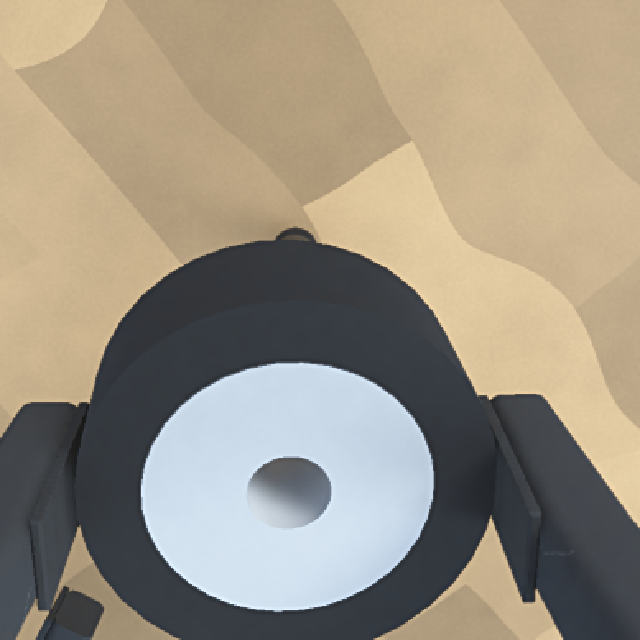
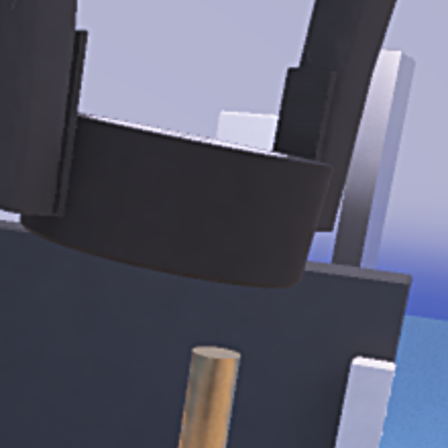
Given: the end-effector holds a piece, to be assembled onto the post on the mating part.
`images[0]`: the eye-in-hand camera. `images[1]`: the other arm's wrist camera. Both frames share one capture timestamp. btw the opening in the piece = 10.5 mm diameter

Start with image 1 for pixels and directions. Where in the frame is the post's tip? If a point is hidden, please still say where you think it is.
(278, 485)

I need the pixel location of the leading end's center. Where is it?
(278, 408)

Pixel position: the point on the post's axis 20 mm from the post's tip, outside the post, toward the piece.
(273, 560)

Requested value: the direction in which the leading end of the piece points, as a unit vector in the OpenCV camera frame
[-0.07, -0.35, 0.93]

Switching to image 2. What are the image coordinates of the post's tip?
(216, 352)

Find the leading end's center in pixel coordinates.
(157, 251)

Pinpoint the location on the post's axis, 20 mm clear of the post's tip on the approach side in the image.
(234, 234)

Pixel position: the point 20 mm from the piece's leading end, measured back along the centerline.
(184, 139)

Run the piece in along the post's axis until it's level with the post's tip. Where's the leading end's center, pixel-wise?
(147, 324)

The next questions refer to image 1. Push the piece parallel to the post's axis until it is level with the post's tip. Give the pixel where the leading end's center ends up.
(281, 367)

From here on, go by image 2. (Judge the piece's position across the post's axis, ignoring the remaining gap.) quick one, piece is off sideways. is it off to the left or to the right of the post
to the left

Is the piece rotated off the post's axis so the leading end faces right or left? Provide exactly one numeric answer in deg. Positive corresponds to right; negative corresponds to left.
-6

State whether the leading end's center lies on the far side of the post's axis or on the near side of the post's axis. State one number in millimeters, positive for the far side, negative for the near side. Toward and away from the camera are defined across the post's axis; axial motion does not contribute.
16

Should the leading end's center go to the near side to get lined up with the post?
yes

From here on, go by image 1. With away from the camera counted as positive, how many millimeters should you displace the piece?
21 mm

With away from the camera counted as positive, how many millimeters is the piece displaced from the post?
-21 mm
